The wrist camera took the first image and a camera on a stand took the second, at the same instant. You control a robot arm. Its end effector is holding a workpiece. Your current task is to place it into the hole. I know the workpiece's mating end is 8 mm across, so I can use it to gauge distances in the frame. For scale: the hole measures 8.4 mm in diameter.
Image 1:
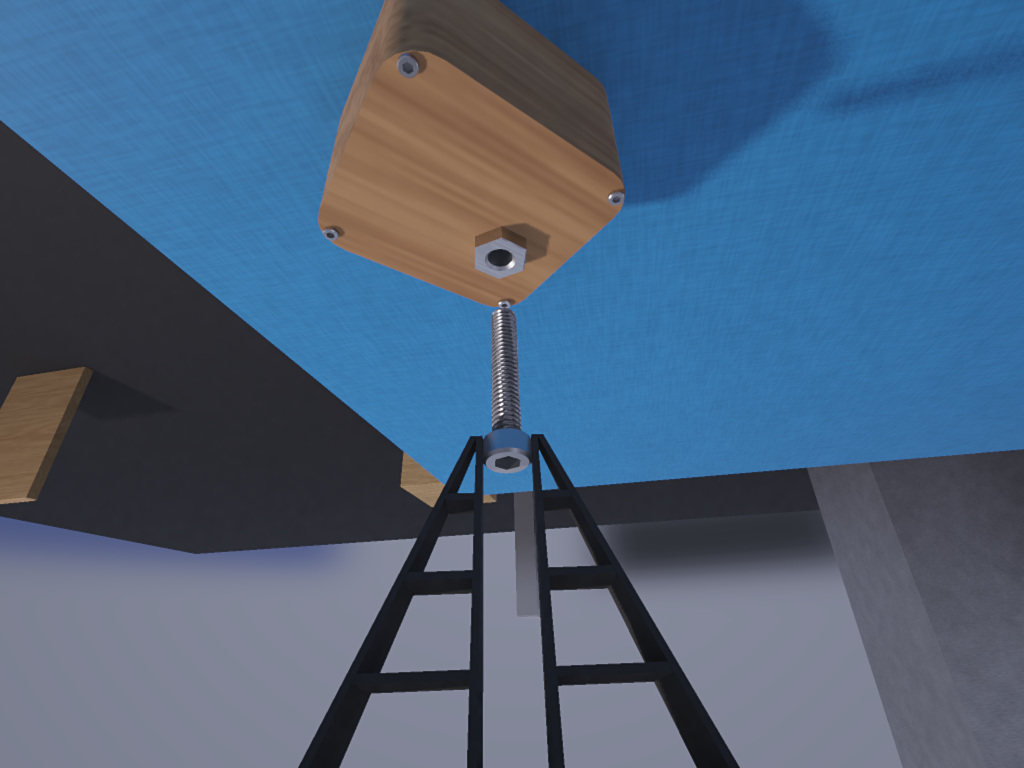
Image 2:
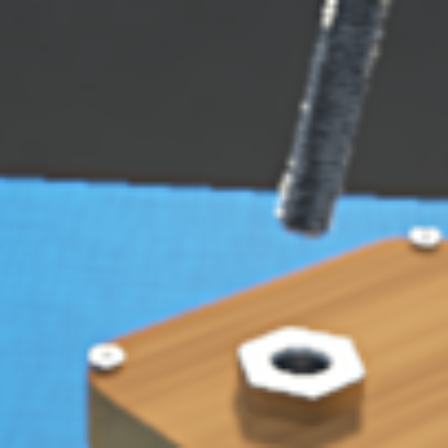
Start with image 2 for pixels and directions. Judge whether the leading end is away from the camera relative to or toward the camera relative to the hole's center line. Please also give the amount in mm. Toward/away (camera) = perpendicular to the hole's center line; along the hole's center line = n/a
Toward, 0.7 mm
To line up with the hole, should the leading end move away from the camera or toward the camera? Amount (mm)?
Away, 0.7 mm
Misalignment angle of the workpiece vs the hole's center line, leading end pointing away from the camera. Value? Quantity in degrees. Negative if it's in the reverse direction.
3
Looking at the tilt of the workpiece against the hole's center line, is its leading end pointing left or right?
Left
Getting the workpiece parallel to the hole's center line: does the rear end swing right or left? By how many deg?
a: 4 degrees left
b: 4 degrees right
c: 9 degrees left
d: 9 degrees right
c
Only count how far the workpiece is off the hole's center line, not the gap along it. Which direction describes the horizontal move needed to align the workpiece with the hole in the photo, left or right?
Right
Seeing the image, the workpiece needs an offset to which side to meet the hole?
The right
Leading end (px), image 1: [503, 316]
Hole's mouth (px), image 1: [500, 260]
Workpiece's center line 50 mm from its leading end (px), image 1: [507, 456]
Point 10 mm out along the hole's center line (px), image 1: [500, 283]
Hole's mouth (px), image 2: [301, 360]
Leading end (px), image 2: [303, 225]
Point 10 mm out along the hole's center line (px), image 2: [304, 301]
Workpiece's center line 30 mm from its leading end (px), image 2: [349, 36]
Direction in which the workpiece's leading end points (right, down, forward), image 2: [-0.20, 0.85, 0.49]
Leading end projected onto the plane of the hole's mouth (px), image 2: [296, 363]
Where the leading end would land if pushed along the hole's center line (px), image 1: [502, 261]
